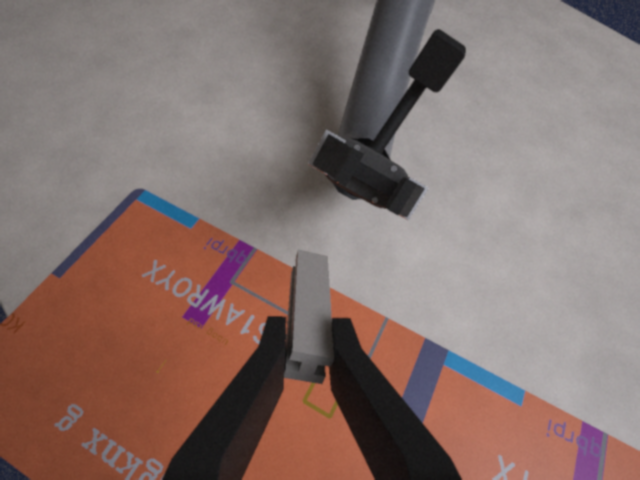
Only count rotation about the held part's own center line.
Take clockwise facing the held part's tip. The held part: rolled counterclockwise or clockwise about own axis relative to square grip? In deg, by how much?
12.0° counterclockwise

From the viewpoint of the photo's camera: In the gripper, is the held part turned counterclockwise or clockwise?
Clockwise

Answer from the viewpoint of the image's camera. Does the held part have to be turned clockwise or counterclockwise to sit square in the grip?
Counterclockwise
